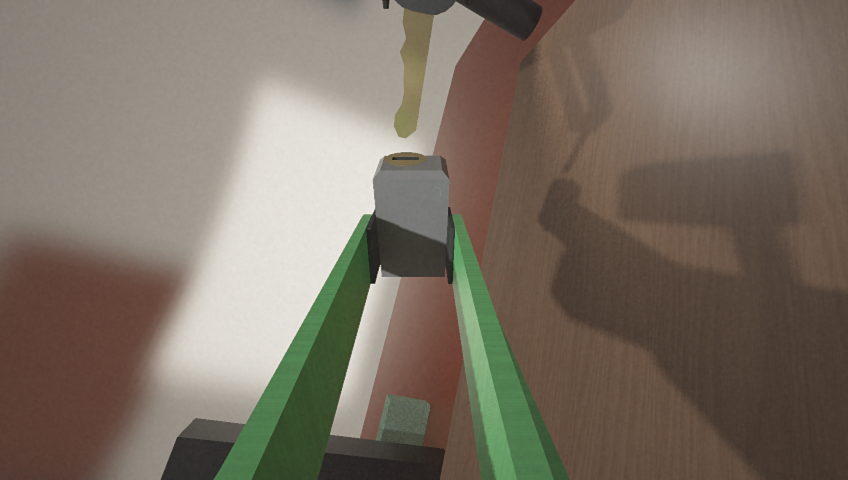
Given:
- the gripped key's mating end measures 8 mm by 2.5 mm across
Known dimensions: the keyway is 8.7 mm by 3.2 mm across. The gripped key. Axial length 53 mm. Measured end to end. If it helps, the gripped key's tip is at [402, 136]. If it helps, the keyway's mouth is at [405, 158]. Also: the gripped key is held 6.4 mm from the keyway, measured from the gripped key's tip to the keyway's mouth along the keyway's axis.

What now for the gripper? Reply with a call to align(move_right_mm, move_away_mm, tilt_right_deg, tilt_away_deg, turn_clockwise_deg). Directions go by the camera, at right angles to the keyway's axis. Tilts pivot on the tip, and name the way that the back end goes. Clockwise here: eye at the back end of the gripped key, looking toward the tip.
align(0.7, -2.2, -10, 1, -2)

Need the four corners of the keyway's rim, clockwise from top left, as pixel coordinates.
[392, 157], [418, 157], [418, 160], [391, 160]

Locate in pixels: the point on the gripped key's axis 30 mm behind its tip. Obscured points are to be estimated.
[417, 24]

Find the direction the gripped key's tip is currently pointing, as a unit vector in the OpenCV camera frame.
[-0.17, 0.83, 0.54]

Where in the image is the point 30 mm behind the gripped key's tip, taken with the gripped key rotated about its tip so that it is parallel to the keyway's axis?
[398, 22]

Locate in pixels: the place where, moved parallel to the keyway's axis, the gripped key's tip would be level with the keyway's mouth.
[403, 156]
